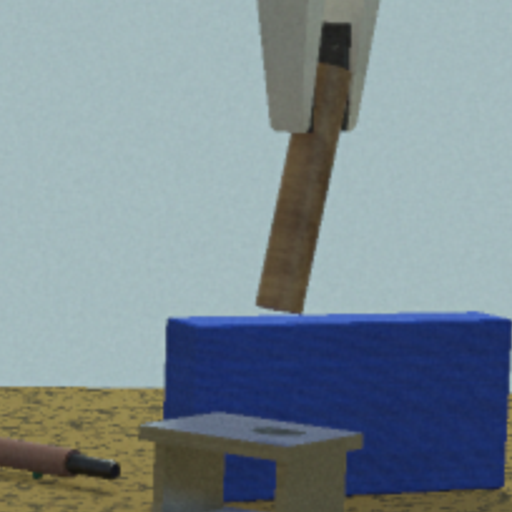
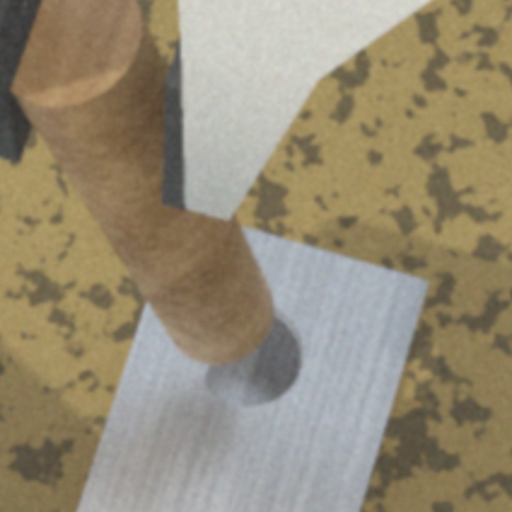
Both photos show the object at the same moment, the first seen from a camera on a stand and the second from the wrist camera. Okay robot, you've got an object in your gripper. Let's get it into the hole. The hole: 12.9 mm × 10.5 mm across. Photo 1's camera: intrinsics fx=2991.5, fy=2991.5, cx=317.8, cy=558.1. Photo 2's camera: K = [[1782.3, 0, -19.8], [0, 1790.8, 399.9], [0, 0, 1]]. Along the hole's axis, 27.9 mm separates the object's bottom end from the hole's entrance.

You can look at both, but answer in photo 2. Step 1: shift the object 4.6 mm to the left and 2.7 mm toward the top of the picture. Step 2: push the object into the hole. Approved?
No. That move goes the wrong way. Tilt the object's top 13° to the right and 6° toward the bottom of the picture, pivoting on its tip. Move the object 4.6 mm to the right and 2.7 mm toward the top of the picture. Then slide it straight in.
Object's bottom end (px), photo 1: (278, 309)
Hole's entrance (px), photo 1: (279, 431)
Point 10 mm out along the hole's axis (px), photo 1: (280, 388)
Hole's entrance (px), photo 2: (248, 352)
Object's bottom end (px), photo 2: (219, 312)
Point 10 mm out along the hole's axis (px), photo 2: (253, 330)
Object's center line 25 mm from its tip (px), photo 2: (165, 214)
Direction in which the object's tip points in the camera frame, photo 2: [0.32, 0.31, 0.90]
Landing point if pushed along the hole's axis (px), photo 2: (209, 376)
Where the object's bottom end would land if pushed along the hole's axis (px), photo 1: (273, 427)
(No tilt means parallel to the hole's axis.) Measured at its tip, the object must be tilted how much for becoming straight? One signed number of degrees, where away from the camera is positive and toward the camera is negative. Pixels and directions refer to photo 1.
+11°
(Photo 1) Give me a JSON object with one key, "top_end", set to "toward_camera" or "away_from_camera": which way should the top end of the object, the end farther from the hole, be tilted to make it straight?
{"top_end": "toward_camera"}
